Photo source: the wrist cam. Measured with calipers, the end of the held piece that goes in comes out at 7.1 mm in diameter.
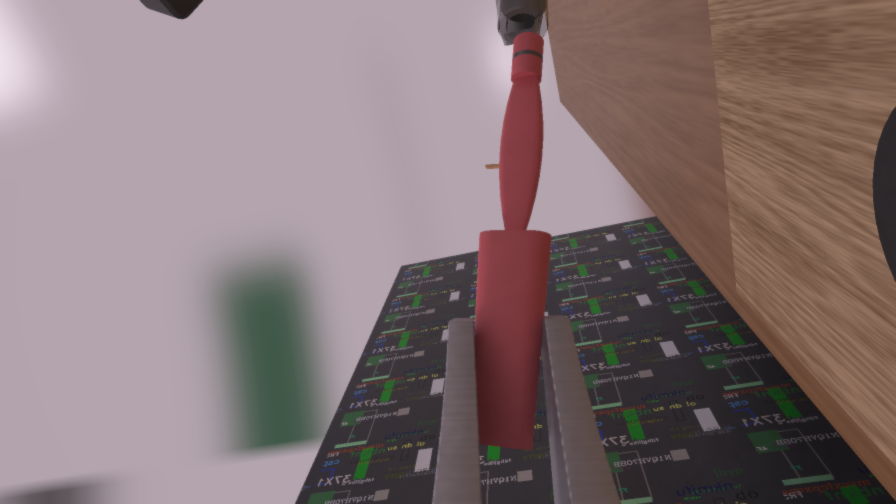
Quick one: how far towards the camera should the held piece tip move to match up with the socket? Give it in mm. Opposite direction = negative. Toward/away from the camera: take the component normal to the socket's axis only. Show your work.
Tip at (528, 40), socket at (522, 27)
Gap along the axis ≈ 3.7 mm
Pushed straight in, it lands at (528, 29)
Its miss has a component of 1.9 px farther from the camera
Scale that way ≈ 3.32 px/mm
Offset = 1.9 / 3.32 = 0.6 mm
So: 0.6

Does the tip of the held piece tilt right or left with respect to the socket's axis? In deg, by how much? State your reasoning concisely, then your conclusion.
Tip at (528, 40)
50 mm back along its center line: (514, 244)
If it were straight, that would be at (527, 222)
The difference has a component of 13.0 px left
At about 4.86 px/mm, that's 13.0 / 4.86 = 2.7 mm
Its back end leans asin(2.7 / 50) = 3° that way, so its tip points right
So: right, 3°

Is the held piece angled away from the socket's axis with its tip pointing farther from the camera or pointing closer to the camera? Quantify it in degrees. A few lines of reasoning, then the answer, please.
If it were straight, the held piece would be seen about 43° from end-on
It's seen about 57° from end-on
Its back end leans 57 - 43 = 14° farther from the camera, so its tip points closer to the camera
So: closer, 14°
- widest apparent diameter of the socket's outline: 33 px
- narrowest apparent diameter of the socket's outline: 26 px
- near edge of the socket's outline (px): (522, 14)
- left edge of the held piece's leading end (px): (513, 40)
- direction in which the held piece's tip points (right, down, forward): [0.09, -0.97, 0.24]
